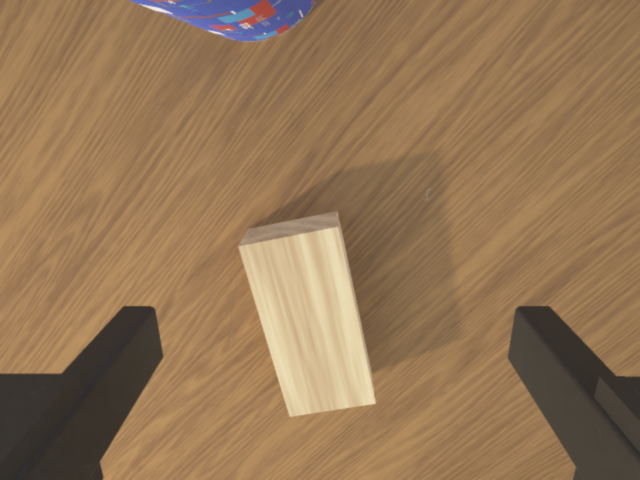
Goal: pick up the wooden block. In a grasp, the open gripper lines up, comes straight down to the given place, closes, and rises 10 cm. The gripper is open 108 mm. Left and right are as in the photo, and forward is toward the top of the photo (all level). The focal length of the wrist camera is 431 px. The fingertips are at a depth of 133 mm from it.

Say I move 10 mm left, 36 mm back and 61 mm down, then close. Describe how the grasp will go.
It's held firmly, and lifts cleanly.

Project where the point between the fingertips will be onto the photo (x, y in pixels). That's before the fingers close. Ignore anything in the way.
(310, 327)

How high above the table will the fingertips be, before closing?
20 mm

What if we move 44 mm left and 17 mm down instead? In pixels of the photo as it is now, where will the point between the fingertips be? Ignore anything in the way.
(205, 304)

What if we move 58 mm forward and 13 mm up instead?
(336, 148)

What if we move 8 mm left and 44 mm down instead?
(313, 272)

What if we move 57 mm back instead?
(331, 470)

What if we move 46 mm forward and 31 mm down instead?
(334, 166)

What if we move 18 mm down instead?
(333, 303)

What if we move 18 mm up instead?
(333, 370)

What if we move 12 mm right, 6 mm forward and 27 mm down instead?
(365, 279)
